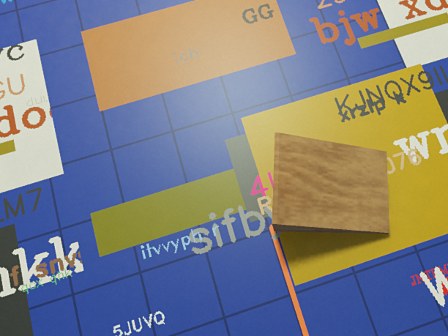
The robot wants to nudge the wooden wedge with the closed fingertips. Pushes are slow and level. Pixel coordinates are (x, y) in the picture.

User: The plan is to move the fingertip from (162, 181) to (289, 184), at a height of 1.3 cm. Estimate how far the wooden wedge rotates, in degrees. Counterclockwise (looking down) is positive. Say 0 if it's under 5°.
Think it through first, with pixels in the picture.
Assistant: In the picture, it goes mostly right.
The center of mass is at (317, 186).
The push's line passes through the center of mass.
Pushing right, through the center of mass, slides it with almost no turn.
Answer: 0
